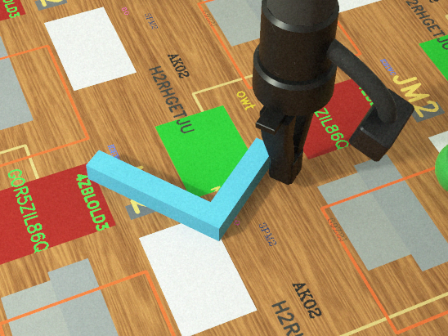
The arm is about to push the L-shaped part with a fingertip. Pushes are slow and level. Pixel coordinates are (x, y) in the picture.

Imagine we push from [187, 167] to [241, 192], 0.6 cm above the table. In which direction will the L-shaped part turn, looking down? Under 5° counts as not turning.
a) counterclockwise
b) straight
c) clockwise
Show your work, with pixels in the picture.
In the picture, it goes mostly right.
The center of mass is at [190, 189].
The push's line passes above the center of mass.
Pushing right, above the center of mass, turns it clockwise.
Answer: c
